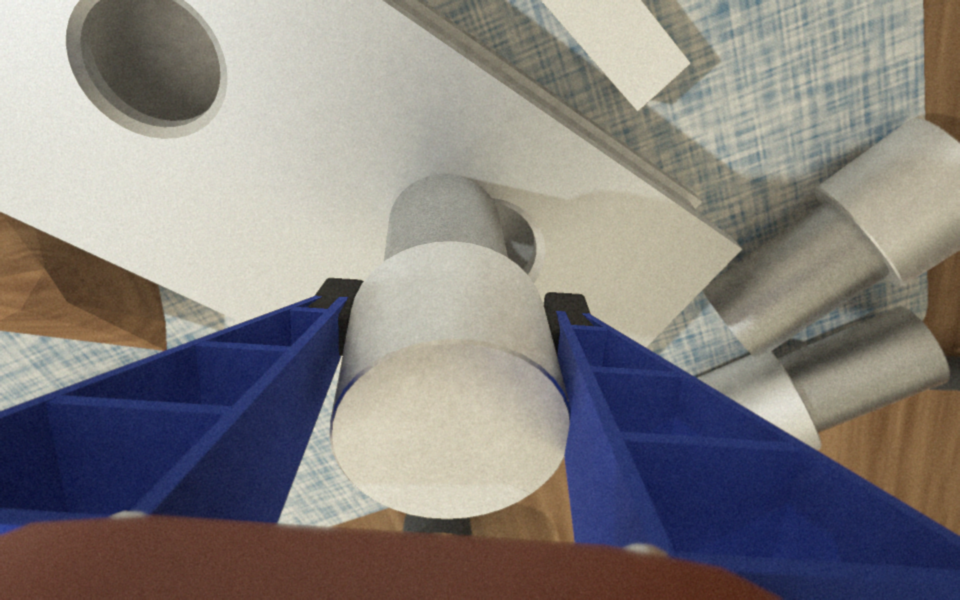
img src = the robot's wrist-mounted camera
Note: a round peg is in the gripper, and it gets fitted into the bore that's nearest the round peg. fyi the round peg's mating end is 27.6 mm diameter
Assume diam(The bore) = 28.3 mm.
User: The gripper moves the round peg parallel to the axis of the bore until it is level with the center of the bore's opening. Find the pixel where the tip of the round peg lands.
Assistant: x=444, y=226
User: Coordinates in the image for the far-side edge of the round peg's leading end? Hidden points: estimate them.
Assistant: x=449, y=274
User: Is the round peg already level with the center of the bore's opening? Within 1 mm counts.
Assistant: yes
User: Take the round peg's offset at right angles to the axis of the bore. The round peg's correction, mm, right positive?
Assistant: 9.0 mm
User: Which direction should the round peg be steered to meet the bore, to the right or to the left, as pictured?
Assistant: It should be steered to the right.
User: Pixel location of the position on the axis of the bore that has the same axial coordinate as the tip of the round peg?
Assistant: x=482, y=256
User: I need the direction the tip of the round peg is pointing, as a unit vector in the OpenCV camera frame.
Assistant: [-0.06, -0.53, 0.84]
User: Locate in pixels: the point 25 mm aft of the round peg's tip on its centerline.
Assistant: x=446, y=278
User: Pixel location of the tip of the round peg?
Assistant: x=444, y=227
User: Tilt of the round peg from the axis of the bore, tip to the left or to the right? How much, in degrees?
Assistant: 0 degrees
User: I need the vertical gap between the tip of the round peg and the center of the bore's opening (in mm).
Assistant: 0.2
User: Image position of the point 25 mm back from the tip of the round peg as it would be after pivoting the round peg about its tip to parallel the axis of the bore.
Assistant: x=446, y=278
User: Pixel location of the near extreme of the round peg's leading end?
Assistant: x=439, y=174
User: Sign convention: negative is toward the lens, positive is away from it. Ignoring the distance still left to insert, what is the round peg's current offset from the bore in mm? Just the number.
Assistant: -9.1
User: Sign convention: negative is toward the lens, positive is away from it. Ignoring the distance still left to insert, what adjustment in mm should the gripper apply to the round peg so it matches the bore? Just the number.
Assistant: 9.1
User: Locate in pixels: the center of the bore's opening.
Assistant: x=482, y=255
